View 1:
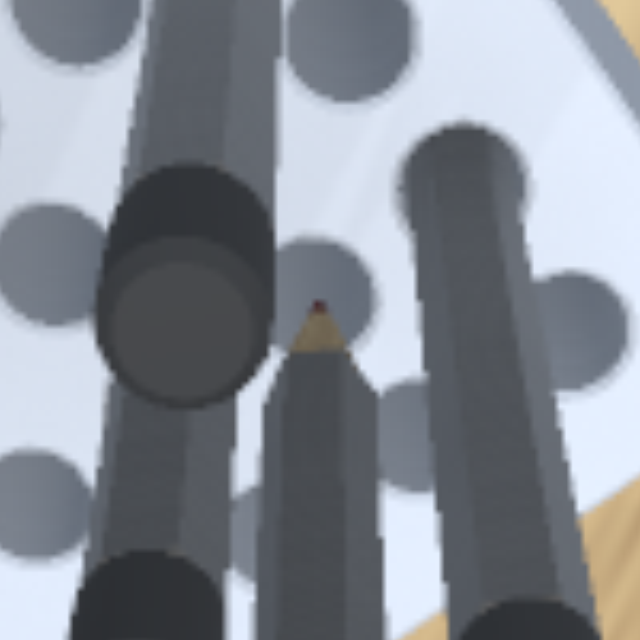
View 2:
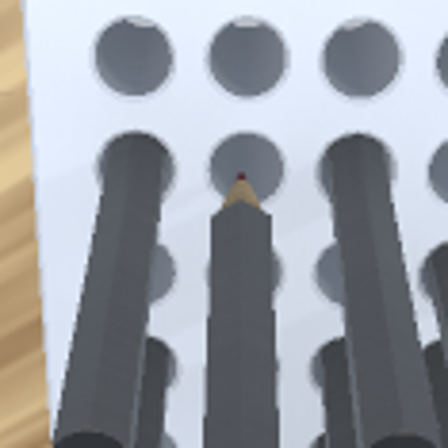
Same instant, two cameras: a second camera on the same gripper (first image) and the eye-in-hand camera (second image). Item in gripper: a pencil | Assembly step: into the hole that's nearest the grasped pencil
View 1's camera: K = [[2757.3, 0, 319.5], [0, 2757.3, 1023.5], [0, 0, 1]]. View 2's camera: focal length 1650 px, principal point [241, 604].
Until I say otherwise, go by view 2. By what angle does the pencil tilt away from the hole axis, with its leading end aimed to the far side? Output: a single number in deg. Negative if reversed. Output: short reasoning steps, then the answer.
Leading end at [241, 176]
50 mm back along its center line: [241, 326]
If it were straight, that would be at [239, 325]
The difference has a component of 0.8 px to the far side
At about 7.64 px/mm, that's 0.8 / 7.64 = 0.1 mm
Its rear end leans asin(0.1 / 50) = 0° that way
So: 0
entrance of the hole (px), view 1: [312, 302]
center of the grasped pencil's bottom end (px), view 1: [319, 305]
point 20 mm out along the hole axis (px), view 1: [312, 391]
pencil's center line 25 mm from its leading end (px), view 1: [319, 419]
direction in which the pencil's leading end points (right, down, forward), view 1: [0.00, -0.57, 0.82]
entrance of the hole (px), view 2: [246, 171]
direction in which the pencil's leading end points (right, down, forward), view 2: [0.00, -0.57, 0.82]
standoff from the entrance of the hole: 1.9 mm
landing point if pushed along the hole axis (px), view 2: [241, 171]
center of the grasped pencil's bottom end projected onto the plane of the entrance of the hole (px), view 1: [319, 297]
